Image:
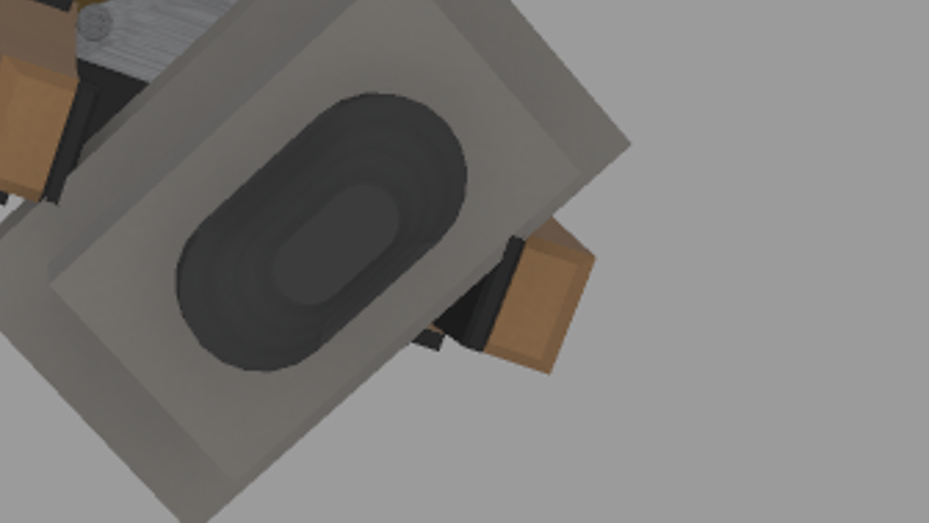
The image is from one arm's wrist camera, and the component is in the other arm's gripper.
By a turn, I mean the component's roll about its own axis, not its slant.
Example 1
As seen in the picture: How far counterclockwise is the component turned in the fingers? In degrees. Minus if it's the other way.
-29
